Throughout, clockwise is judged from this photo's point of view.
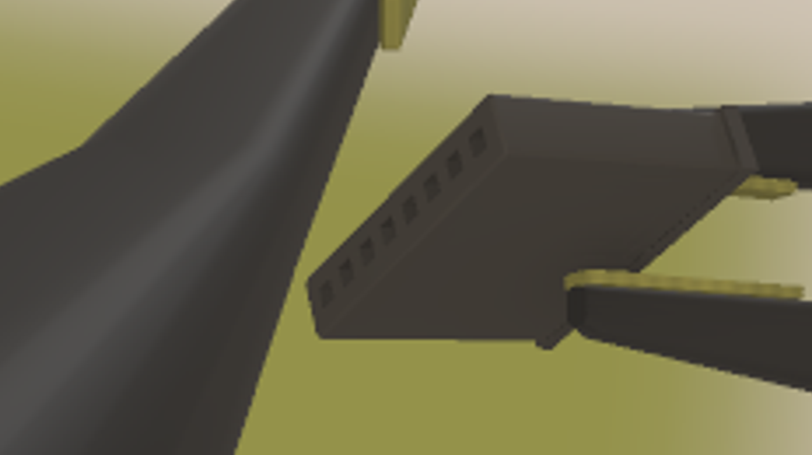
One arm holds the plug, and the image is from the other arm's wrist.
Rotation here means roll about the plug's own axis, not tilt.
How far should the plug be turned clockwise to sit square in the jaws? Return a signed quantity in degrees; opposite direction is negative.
+19.2
